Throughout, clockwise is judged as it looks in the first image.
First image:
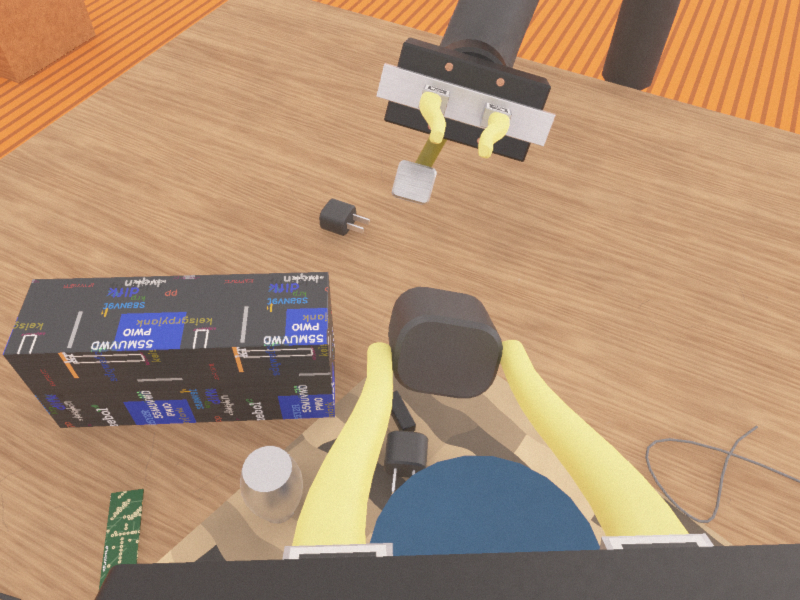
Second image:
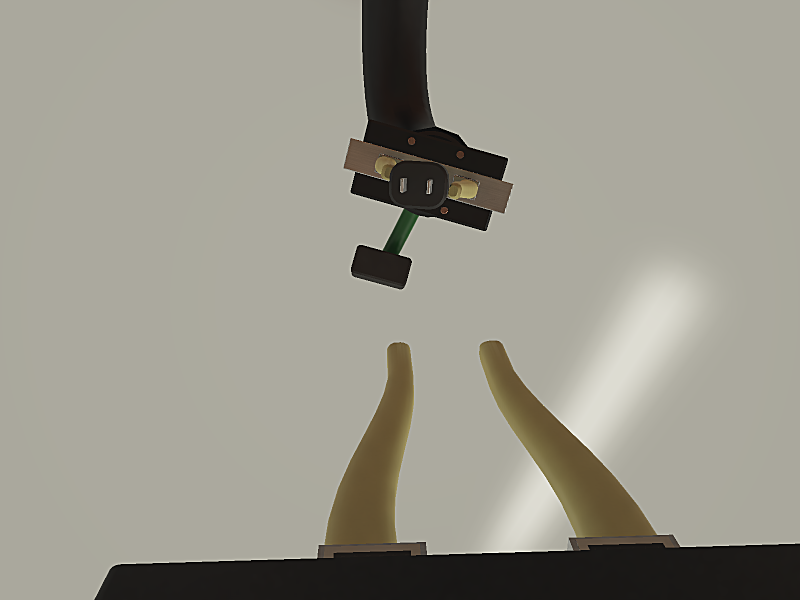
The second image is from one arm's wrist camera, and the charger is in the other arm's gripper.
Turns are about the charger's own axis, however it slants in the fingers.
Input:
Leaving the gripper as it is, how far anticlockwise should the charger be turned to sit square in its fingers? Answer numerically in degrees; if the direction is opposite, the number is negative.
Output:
12

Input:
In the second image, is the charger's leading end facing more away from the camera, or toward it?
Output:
Toward
